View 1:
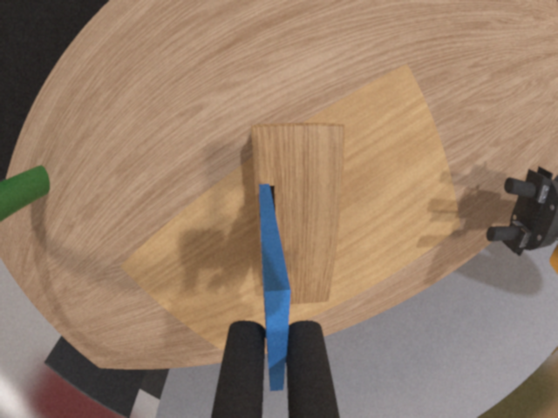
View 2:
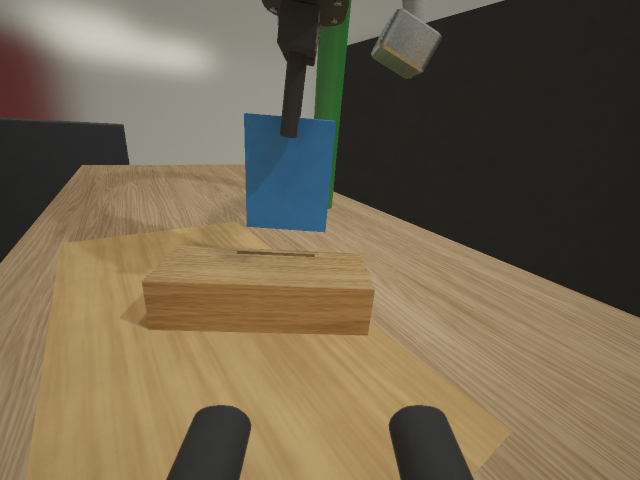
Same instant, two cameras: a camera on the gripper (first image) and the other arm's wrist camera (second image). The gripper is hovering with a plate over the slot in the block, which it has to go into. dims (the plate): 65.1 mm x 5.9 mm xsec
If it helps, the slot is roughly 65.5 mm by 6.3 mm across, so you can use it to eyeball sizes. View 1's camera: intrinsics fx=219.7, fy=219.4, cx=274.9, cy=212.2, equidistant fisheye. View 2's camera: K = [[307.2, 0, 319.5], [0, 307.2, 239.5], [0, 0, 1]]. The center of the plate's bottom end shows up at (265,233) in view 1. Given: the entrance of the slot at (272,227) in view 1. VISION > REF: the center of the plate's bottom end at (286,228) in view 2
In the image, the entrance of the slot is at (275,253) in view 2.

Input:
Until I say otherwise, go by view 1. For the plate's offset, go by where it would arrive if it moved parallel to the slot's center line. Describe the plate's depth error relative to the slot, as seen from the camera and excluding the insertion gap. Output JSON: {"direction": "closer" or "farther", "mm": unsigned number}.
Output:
{"direction": "closer", "mm": 8}
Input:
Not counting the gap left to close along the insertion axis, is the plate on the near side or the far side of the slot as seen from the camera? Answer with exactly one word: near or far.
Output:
near
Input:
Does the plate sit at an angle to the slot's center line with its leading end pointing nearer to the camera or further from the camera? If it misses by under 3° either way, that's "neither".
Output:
neither
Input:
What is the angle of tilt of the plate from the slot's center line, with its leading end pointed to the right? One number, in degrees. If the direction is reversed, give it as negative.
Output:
-4
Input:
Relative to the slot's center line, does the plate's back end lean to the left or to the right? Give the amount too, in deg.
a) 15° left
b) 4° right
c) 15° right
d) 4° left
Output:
b
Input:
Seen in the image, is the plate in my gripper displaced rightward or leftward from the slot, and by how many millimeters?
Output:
Leftward, 5 mm
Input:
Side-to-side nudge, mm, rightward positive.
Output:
5 mm
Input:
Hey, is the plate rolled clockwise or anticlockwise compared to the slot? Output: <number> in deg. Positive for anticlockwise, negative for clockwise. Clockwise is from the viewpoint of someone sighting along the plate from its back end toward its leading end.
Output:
-2
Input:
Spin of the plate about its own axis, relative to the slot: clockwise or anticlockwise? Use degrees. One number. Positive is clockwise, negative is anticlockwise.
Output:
2
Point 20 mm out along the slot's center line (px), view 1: (271,241)
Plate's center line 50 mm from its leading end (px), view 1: (269,286)
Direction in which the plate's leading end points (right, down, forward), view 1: [-0.08, -0.40, 0.91]
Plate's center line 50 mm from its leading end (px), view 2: (288,168)
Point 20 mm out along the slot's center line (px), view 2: (276,231)
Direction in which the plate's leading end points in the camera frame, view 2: [-0.08, 0.90, 0.43]
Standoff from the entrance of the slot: 22 mm
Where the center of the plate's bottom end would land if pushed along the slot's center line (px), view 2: (285,252)
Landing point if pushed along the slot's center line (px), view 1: (266,218)
